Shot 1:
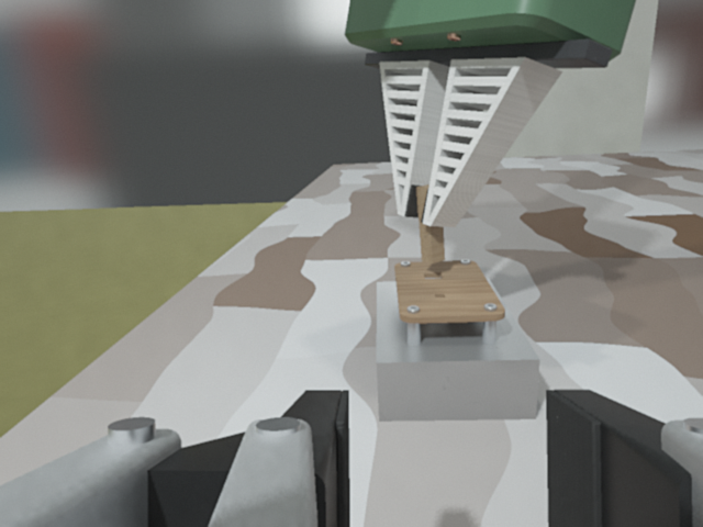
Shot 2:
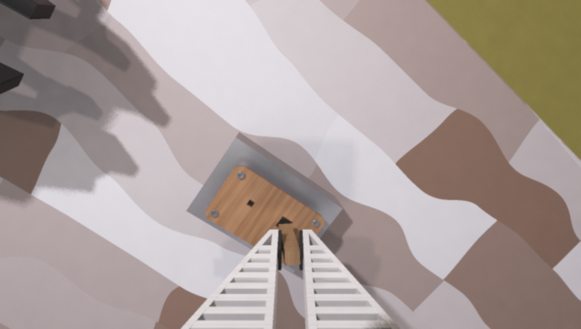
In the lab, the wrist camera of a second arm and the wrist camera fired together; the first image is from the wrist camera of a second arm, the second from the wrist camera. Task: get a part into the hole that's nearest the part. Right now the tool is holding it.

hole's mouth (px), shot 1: x=433, y=275
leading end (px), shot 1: x=433, y=260
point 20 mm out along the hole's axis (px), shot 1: x=433, y=233
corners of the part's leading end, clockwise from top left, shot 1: x=421, y=260, x=433, y=256, x=445, y=259, x=432, y=263
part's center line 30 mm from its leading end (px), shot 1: x=429, y=195
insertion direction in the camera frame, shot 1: [0.06, 0.95, 0.30]
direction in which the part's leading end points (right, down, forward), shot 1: [0.10, 0.96, 0.27]
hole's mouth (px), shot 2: x=284, y=224
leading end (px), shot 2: x=285, y=229
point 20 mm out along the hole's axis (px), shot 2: x=286, y=239
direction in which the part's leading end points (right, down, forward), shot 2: [-0.13, -0.21, 0.97]
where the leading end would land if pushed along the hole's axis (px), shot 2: x=284, y=224
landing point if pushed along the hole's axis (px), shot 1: x=433, y=275

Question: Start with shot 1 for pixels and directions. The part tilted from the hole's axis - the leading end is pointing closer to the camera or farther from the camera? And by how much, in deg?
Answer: closer, 1.5°

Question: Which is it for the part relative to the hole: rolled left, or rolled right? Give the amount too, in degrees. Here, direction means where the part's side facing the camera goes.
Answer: right, 35.8°

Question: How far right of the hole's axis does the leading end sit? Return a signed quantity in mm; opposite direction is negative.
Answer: 0

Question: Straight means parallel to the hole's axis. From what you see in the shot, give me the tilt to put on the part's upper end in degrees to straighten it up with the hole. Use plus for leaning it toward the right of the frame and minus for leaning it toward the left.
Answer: 3.1°

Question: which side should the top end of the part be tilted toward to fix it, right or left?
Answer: right
